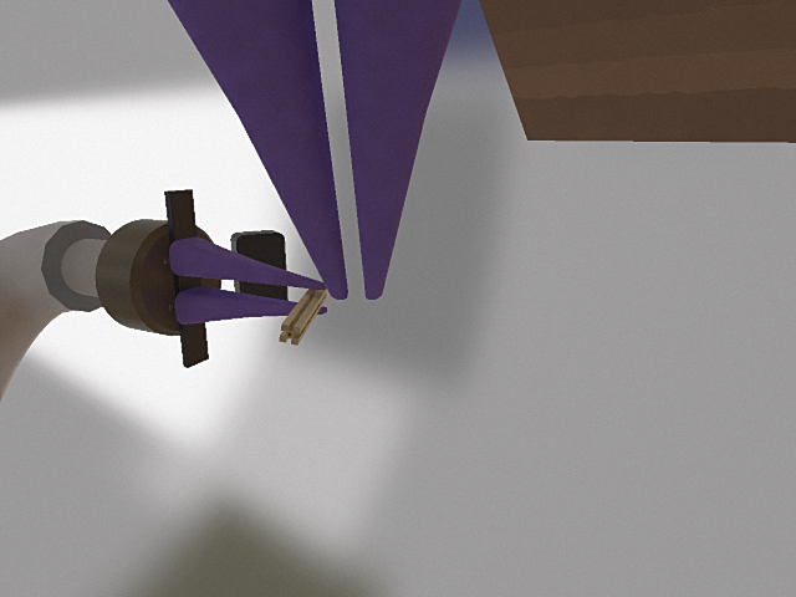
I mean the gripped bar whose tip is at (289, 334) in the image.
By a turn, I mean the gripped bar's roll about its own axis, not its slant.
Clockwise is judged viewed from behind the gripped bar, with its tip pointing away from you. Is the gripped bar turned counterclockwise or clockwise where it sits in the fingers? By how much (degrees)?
12° counterclockwise
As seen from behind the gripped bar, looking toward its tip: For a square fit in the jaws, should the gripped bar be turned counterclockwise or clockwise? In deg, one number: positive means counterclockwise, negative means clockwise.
-12
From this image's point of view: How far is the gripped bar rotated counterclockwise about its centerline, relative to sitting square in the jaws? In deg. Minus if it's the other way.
-12
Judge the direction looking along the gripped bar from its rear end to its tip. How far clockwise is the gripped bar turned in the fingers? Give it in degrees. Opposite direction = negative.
-12
